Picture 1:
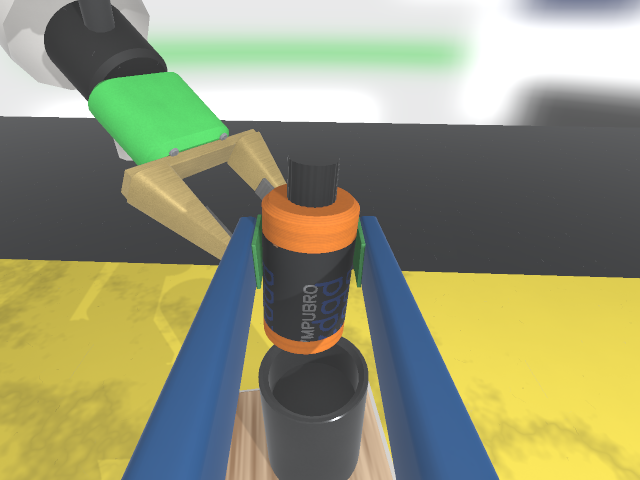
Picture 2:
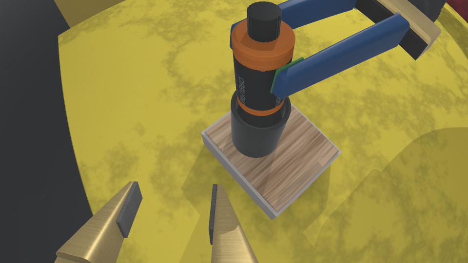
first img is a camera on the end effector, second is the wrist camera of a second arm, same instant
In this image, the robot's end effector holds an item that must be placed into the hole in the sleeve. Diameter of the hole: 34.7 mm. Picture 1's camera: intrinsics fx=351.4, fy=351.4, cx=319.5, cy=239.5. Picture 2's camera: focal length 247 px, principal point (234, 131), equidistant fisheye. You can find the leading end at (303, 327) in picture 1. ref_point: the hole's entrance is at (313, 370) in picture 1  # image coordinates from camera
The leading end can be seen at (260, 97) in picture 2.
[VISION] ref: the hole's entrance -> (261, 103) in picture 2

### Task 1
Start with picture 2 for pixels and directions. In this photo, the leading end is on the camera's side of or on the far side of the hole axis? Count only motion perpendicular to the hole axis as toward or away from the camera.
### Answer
camera's side

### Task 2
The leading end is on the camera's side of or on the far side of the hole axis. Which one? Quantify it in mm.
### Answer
camera's side, 6 mm

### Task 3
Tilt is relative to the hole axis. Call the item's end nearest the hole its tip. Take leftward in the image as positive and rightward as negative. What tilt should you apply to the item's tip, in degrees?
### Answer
4°

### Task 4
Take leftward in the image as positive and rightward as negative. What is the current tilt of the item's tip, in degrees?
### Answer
-4°
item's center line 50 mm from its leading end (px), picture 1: (311, 203)
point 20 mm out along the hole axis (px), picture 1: (313, 333)
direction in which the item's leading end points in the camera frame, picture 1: [-0.07, 0.86, 0.50]
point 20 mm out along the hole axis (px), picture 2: (264, 87)
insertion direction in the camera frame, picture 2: [0.00, 0.42, 0.91]
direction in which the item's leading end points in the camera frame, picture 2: [0.06, 0.45, 0.89]
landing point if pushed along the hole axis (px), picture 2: (258, 111)
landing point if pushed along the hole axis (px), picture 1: (304, 358)
